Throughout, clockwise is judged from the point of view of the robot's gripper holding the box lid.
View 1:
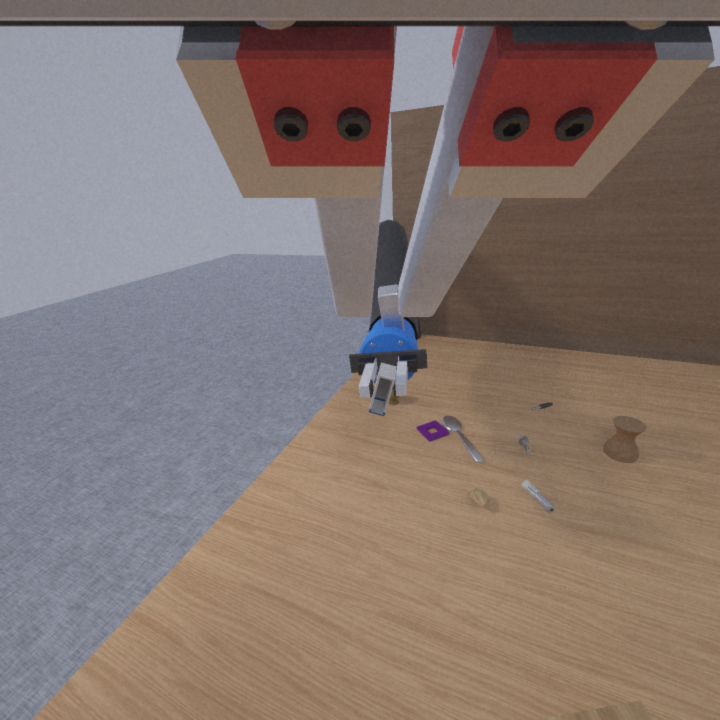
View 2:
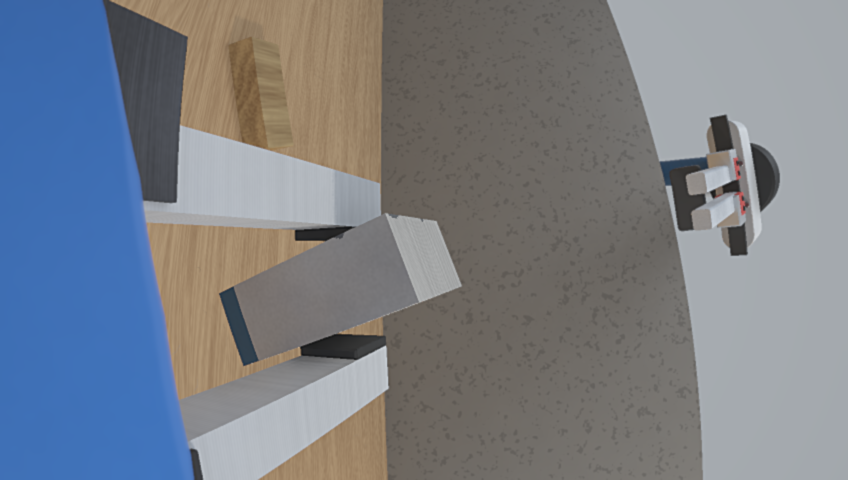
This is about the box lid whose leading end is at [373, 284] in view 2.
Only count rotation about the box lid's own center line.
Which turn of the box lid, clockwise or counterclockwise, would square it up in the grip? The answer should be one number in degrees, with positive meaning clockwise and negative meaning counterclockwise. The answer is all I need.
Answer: 20
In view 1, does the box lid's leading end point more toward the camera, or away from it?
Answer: Toward
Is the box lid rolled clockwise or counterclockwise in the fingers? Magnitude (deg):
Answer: 20° counterclockwise
